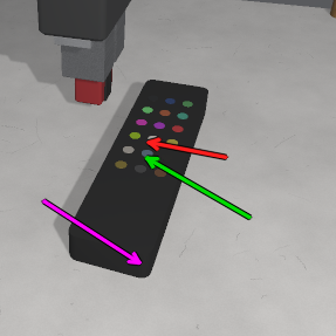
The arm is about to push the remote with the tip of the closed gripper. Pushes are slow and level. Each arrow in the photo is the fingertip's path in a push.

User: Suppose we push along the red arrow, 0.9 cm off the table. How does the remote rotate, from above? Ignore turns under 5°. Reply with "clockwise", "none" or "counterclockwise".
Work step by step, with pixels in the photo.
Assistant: The push goes from (225, 157) to (149, 142).
In the photo, it goes mostly left.
The center of mass is at (147, 161).
The push's line passes above the center of mass.
Pushing left, above the center of mass, turns it counterclockwise.
Answer: counterclockwise
